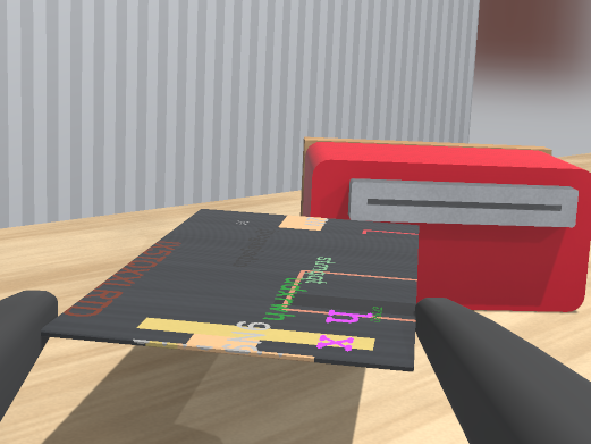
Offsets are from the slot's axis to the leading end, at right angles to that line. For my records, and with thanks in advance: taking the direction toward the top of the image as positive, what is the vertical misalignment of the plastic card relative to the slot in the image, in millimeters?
+2.1 mm

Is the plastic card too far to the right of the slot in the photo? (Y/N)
N

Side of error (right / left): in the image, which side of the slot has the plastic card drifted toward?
Left

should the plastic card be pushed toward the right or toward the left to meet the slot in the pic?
toward the right

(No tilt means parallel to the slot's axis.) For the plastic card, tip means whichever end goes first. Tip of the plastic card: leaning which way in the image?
Right
